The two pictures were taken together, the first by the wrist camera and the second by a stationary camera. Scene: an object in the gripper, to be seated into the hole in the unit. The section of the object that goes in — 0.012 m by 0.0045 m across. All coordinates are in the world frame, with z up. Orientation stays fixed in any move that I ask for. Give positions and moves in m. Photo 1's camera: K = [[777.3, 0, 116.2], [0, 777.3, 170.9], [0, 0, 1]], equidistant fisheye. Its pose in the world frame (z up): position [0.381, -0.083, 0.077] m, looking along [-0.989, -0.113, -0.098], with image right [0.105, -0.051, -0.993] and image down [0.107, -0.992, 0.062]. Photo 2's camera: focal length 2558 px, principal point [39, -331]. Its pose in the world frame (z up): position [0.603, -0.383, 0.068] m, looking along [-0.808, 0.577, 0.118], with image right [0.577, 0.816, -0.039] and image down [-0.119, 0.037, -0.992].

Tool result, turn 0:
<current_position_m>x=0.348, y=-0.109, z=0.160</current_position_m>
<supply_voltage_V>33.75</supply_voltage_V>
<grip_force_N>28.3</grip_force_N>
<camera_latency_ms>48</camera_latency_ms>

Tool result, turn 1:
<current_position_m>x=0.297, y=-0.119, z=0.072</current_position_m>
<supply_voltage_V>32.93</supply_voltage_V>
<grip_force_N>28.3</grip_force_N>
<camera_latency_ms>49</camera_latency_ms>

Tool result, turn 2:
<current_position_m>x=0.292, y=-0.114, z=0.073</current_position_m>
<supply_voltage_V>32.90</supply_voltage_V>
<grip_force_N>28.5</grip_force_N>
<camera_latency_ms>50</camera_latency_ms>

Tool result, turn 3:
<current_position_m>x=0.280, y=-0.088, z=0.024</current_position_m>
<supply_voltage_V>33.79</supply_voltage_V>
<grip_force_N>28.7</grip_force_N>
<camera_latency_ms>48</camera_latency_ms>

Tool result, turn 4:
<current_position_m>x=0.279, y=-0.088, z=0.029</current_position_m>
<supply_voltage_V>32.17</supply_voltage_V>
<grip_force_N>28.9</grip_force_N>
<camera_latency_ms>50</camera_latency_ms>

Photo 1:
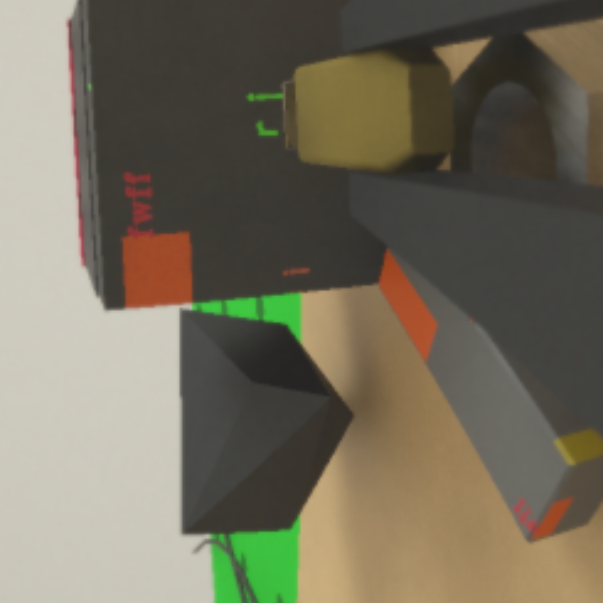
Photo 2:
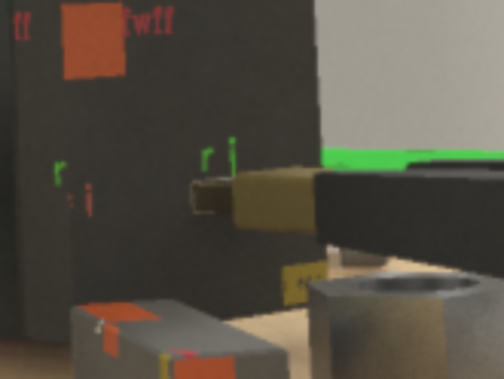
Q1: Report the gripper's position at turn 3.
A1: x=0.280, y=-0.088, z=0.024

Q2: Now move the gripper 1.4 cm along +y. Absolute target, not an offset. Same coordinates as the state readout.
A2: x=0.279, y=-0.074, z=0.029
